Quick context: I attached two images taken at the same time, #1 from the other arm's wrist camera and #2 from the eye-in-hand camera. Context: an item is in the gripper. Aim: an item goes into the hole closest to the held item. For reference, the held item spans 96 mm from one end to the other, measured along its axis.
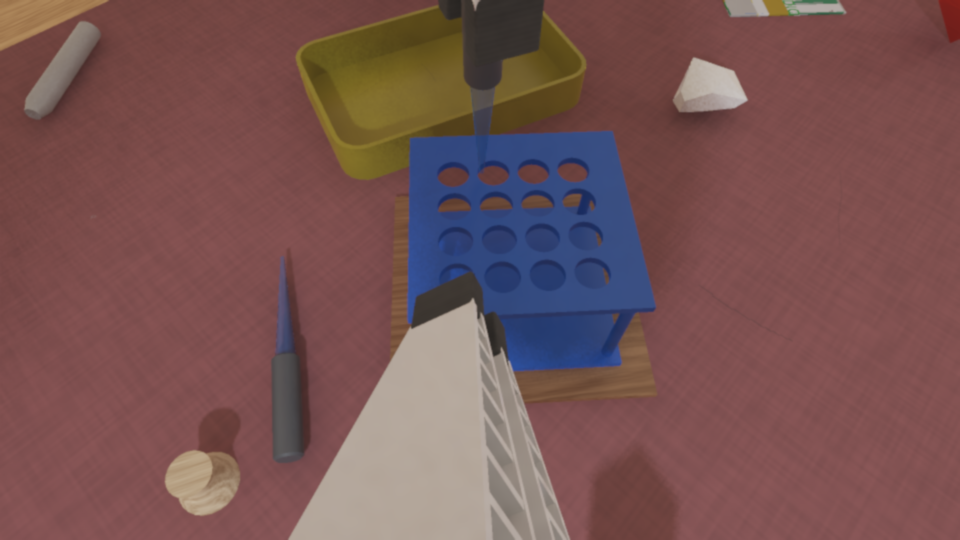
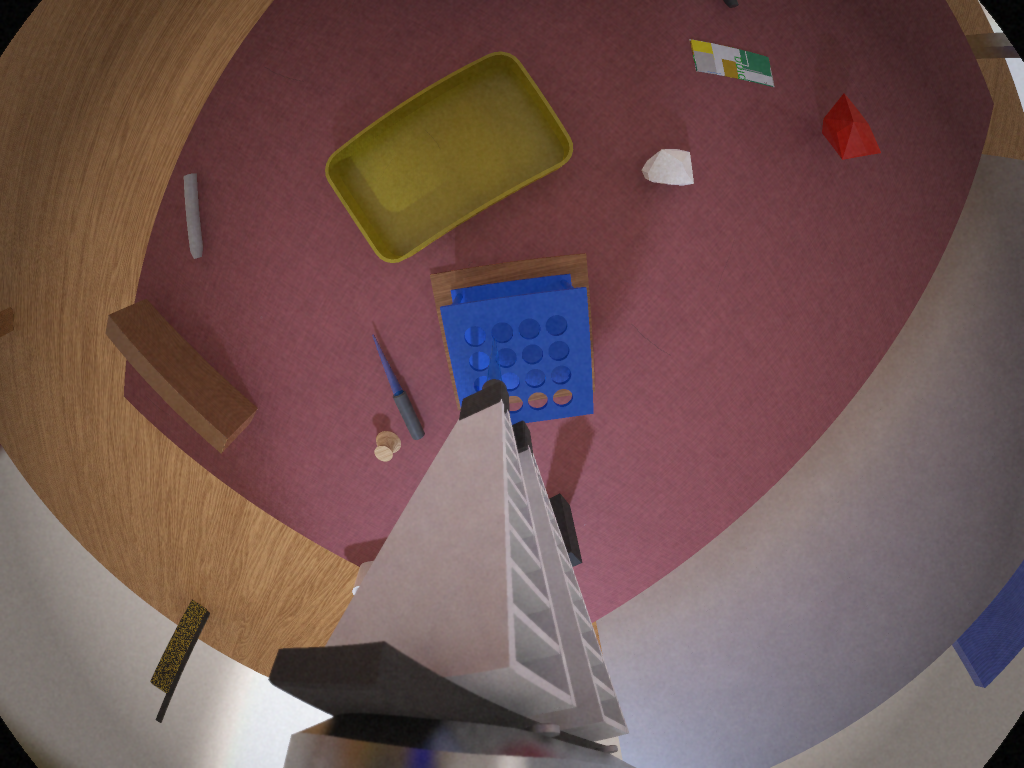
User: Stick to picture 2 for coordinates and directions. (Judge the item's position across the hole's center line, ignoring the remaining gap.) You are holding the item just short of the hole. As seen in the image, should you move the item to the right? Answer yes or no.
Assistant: Yes
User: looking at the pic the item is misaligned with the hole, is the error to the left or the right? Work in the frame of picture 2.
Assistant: to the left
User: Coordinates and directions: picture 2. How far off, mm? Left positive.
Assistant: 5 mm
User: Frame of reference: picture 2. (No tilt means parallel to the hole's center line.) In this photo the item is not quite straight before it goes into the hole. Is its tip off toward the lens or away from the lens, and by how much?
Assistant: Toward the lens, 8°
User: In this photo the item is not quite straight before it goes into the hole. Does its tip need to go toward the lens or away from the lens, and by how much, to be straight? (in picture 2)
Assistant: Away from the lens, 8°
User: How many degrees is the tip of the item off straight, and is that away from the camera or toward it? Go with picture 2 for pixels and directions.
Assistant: 8°, toward the camera
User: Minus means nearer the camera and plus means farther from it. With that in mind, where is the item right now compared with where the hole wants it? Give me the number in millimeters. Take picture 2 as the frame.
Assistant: +3 mm
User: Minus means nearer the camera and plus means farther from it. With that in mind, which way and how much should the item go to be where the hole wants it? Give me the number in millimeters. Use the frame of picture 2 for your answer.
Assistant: -3 mm
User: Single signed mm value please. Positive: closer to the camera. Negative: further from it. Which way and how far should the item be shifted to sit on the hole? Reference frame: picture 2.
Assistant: 3
